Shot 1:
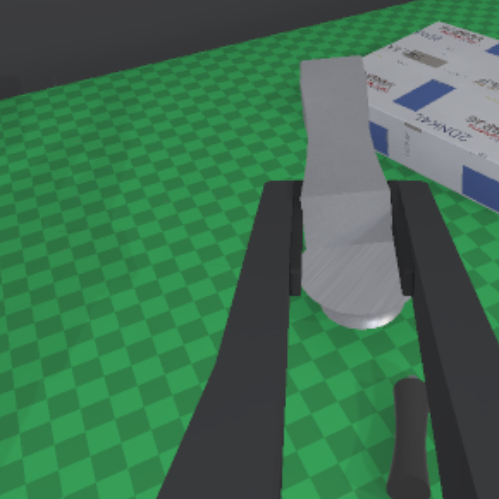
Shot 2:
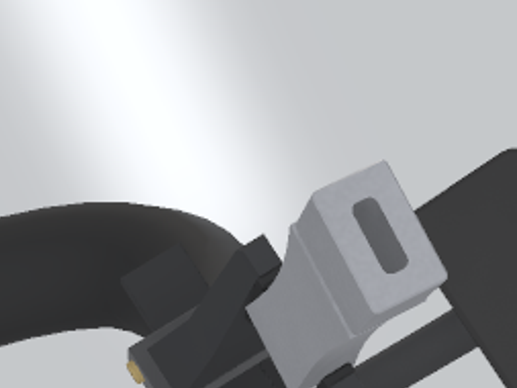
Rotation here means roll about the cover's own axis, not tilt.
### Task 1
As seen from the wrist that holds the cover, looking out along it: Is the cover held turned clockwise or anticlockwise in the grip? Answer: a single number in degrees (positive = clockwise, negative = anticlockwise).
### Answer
-5
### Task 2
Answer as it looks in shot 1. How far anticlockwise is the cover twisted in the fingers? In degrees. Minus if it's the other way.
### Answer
+5
